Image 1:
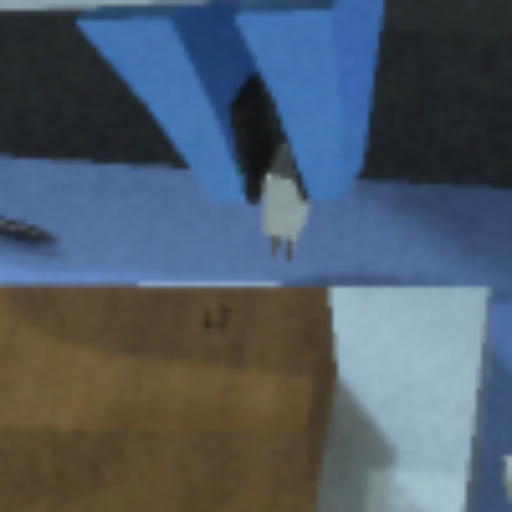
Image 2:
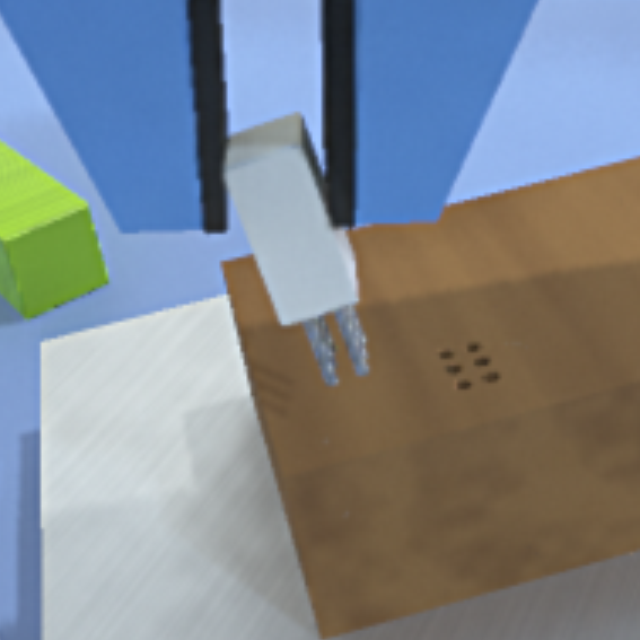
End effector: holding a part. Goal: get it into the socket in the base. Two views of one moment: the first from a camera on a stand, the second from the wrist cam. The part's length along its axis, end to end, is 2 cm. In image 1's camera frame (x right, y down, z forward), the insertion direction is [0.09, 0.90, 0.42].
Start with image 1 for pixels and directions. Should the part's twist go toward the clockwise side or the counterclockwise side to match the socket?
counterclockwise
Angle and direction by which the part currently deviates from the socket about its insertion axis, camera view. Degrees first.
9.7° clockwise
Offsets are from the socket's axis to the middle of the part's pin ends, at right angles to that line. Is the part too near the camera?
No
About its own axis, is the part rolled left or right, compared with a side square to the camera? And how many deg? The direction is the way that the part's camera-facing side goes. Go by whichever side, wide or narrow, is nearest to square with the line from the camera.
Can't tell exactly from this view: somewhere between 47.0 deg left and 8.0 deg right. A closer look or another angle would help.
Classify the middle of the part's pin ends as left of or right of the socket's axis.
right
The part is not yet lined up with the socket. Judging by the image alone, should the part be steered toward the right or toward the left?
Toward the left
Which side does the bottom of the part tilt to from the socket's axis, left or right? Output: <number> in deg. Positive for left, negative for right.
6.4
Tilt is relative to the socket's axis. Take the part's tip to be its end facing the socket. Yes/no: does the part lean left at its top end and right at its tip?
no
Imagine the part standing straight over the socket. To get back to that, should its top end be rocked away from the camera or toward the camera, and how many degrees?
Away from the camera, 9.2 degrees.
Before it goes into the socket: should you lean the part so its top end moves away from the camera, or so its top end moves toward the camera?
away
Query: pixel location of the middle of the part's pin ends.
(284, 248)
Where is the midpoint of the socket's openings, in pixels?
(216, 316)
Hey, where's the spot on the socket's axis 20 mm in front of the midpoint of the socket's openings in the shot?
(206, 219)
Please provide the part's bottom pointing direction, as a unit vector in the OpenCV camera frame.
[-0.03, 0.83, 0.55]
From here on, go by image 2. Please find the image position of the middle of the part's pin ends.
(347, 362)
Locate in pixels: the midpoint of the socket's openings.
(467, 364)
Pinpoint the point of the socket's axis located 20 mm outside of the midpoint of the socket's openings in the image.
(438, 164)
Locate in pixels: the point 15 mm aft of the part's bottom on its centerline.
(283, 196)
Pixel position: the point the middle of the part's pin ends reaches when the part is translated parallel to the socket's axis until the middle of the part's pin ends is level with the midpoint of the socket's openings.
(363, 449)
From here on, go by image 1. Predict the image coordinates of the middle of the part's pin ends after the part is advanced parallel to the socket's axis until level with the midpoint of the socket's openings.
(288, 289)
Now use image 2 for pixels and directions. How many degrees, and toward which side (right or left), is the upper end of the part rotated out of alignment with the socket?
9.3° to the left
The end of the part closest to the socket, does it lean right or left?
It leans right.
